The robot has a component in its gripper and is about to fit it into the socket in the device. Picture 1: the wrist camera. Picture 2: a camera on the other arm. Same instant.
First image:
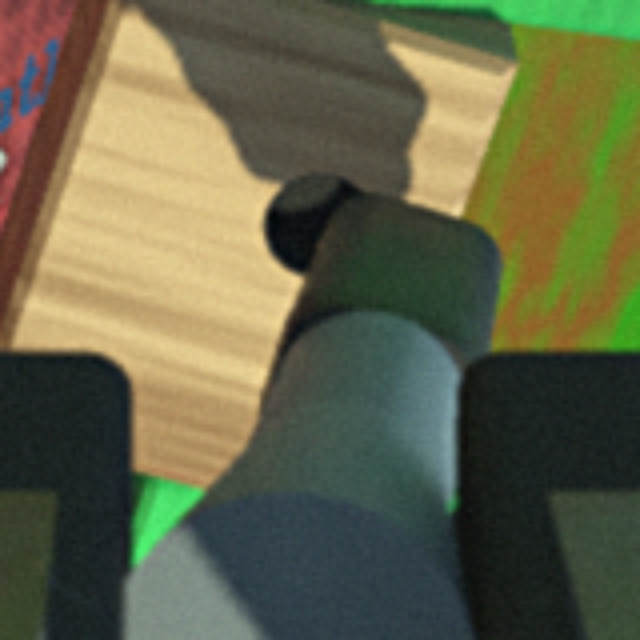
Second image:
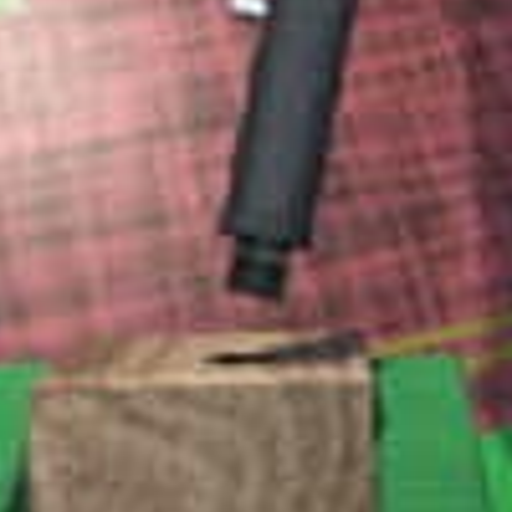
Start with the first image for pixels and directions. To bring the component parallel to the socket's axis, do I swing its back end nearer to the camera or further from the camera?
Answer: Further
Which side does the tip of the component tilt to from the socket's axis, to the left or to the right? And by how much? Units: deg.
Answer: 4 deg right
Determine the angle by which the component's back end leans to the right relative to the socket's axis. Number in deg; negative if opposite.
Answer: -4
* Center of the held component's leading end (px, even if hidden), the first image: [408, 269]
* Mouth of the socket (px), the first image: [320, 226]
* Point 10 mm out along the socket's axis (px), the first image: [324, 302]
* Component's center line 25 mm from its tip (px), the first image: [383, 355]
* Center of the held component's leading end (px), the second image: [252, 296]
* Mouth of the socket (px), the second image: [239, 358]
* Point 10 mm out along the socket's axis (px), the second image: [238, 249]
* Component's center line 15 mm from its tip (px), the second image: [286, 131]
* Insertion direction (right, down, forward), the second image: [0.02, 1.00, 0.01]
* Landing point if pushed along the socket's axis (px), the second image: [254, 367]
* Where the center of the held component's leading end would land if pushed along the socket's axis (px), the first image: [403, 223]
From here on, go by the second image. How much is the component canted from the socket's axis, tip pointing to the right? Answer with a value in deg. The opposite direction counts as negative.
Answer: -13
